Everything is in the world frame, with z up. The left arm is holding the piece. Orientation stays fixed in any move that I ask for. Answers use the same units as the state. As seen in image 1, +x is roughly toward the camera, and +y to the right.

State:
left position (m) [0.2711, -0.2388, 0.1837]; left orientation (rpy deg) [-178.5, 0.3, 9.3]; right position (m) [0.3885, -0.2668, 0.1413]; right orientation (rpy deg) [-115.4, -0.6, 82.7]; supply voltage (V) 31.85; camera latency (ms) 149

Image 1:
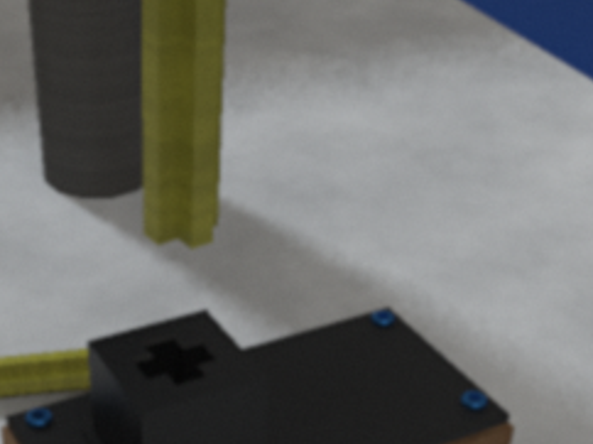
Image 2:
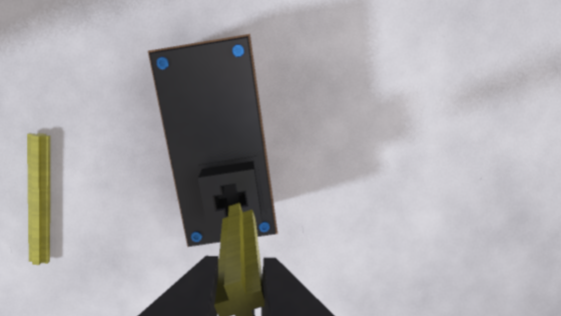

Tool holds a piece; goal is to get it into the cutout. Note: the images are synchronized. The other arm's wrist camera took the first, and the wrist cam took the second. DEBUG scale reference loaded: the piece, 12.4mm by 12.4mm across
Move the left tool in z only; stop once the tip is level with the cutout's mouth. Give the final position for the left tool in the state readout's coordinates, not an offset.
[0.2711, -0.2388, 0.1541]
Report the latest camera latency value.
149 ms
